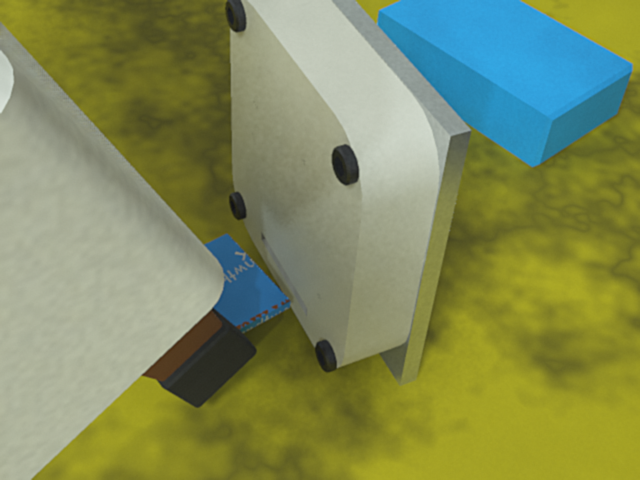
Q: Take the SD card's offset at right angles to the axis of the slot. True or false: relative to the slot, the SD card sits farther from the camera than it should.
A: True

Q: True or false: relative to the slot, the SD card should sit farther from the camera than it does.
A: False

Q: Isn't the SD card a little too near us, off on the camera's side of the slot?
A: No

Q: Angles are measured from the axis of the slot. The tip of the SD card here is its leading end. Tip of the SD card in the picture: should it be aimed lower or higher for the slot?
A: lower

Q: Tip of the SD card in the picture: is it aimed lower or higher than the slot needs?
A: higher

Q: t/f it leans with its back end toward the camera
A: true

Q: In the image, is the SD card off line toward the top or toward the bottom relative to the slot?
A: Toward the top

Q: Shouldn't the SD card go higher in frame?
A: No

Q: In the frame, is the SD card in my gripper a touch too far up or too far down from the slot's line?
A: up
